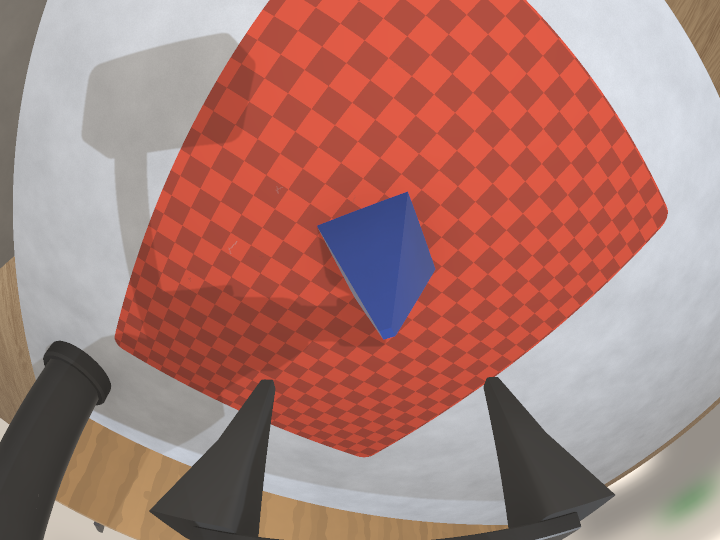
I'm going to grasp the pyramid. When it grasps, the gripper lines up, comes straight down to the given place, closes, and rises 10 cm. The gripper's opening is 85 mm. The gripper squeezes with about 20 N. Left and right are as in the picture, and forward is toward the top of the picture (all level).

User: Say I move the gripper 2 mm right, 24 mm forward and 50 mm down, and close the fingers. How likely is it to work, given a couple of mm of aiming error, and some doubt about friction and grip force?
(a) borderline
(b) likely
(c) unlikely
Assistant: c
